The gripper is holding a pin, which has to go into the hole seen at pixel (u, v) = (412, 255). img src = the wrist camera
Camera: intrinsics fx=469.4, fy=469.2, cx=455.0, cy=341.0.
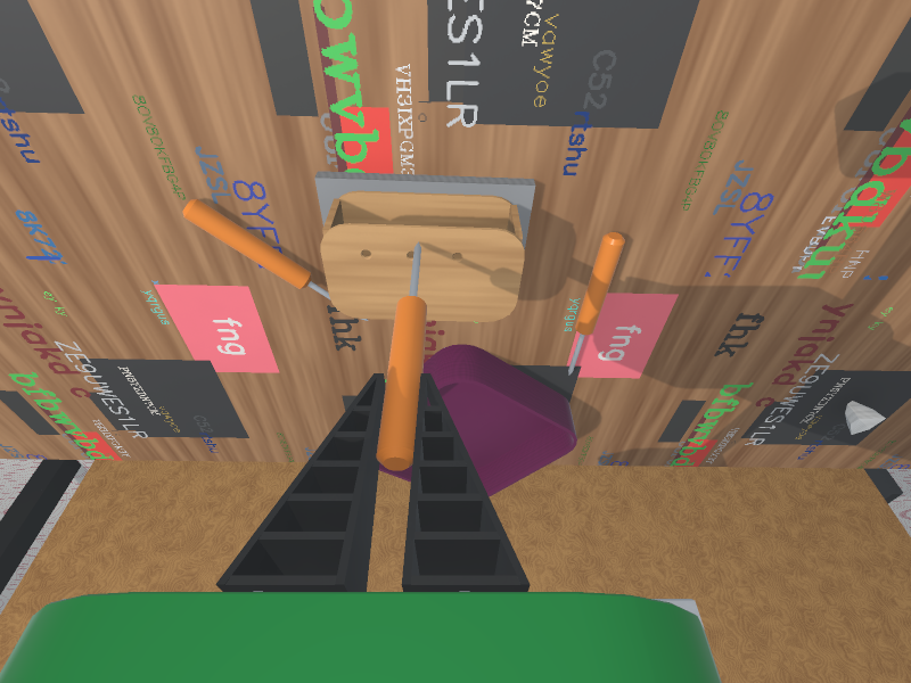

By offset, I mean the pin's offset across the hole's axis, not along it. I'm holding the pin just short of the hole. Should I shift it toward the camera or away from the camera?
I should shift it away from the camera.
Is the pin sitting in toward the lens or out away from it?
in
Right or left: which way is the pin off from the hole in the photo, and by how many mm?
Right, 2.1 mm
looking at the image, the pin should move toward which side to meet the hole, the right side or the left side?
the left side
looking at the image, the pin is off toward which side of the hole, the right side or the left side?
the right side
